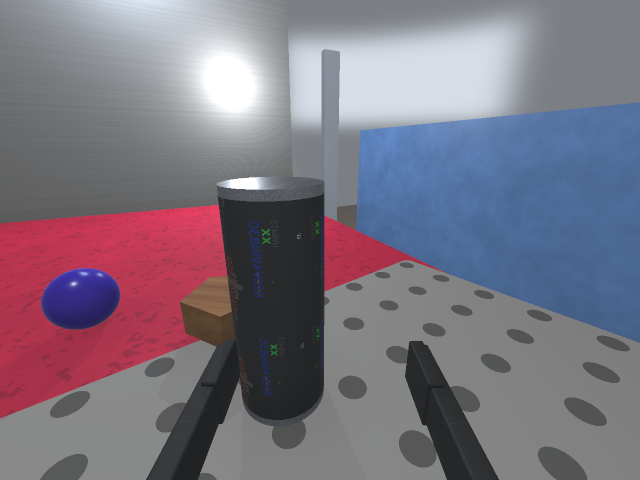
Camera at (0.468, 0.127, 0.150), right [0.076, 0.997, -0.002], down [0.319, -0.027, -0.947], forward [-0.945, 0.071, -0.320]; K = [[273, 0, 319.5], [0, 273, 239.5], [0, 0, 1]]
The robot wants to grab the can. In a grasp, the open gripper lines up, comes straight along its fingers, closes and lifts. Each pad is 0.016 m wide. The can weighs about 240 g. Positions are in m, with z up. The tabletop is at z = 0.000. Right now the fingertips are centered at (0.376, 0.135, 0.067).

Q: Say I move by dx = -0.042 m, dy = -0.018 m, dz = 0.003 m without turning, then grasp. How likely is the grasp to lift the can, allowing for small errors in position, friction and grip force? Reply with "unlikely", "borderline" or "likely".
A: borderline

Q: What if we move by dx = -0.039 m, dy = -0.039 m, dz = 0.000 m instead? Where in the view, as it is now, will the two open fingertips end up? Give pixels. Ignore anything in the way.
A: (179, 309) and (308, 310)

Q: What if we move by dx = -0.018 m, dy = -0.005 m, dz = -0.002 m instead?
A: (235, 334) and (381, 334)

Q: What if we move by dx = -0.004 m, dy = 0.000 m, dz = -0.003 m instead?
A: (241, 357) and (402, 357)

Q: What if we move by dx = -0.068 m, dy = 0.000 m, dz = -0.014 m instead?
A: (261, 301) and (366, 302)
